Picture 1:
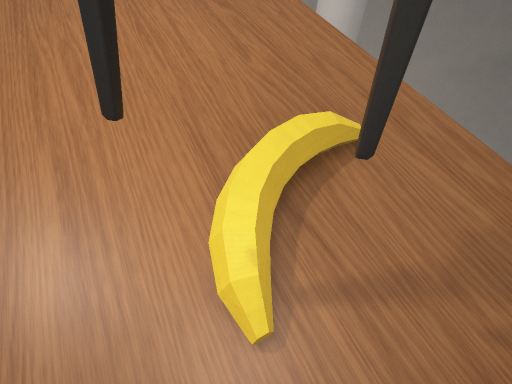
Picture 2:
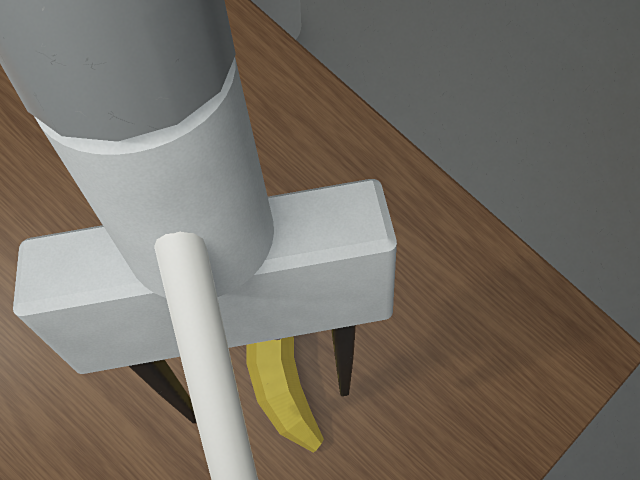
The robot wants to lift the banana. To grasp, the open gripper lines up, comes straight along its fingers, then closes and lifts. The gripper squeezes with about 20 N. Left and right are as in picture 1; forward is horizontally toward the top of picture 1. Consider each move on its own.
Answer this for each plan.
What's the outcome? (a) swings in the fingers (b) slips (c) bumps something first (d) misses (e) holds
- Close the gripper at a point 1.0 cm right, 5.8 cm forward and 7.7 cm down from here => e
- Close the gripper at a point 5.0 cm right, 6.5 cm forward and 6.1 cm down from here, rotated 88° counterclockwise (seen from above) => b
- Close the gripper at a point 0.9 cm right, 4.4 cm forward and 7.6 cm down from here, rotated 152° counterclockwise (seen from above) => e
